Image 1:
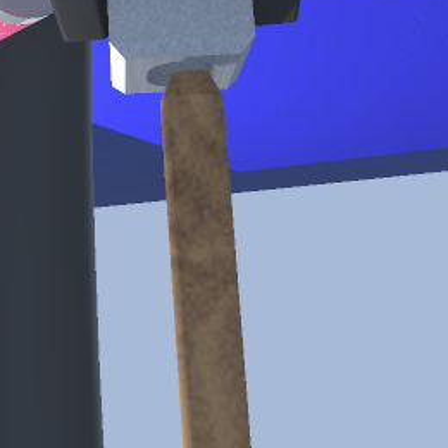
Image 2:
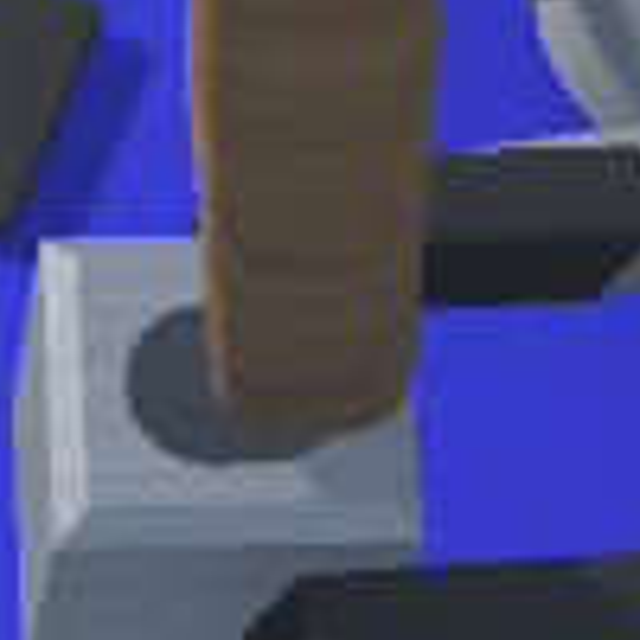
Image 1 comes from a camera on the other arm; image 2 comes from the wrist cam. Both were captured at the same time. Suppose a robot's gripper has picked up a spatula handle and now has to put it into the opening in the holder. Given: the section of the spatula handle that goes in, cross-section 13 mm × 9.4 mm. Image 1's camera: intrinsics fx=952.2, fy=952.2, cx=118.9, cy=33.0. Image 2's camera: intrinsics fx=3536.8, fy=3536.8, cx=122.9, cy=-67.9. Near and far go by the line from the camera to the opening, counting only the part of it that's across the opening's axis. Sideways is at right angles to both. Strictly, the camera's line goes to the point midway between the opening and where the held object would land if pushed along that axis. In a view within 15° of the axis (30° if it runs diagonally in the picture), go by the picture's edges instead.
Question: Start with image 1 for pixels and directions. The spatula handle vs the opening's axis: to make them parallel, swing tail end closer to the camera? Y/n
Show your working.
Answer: If it were straight, the spatula handle would be seen about 74° from end-on
It's seen about 82° from end-on
Its tail end leans 82 - 74 = 8° farther from the camera, so its leading end points closer to the camera
Final answer: yes
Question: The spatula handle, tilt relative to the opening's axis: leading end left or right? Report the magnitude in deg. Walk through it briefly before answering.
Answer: Leading end at [189, 73]
50 mm back along its center line: [214, 421]
If it were straight, that would be at [217, 427]
The difference has a component of 2.1 px left
At about 7.21 px/mm, that's 2.1 / 7.21 = 0.3 mm
Its tail end leans asin(0.3 / 50) = 0° that way
Final answer: 0°
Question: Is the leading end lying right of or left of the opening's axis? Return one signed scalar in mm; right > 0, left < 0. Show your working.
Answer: Leading end at [189, 73], opening at [182, 74]
Gap along the axis ≈ 1.3 mm
Pushed straight in, it lands at [188, 65]
Its miss has a component of 7.4 px right
Scale that way ≈ 6.46 px/mm
Offset = 7.4 / 6.46 = 1.1 mm
Final answer: 1.1
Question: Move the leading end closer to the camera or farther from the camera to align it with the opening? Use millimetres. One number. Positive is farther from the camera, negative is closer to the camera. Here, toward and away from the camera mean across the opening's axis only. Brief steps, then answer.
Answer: Image 1: leading end at [189, 73], opening at [182, 74]
Image 2: leading end at [312, 386], opening at [236, 383]
Let g be the gap along the axis, d the offset away from image 1's camera, and s the offset to the right in image 1
s ≈ 1.2 mm
In image 1 it looks 0.0 mm out along the axis: 0.96 g + 0.27 d = 0.0
In image 2 it looks 4.7 mm across the axis (right is positive): -0.9 d + 0.44 s = 4.7
Solving: g = 1.3 mm, d = -4.6 mm
Final answer: 4.6
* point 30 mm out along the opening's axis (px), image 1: [197, 270]
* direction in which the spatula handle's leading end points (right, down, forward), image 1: [-0.06, -0.98, 0.19]
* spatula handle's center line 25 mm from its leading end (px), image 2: [312, 252]
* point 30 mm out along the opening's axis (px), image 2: [294, 214]
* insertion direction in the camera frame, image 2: [-0.08, 0.44, 0.89]
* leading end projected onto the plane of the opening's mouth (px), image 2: [309, 393]
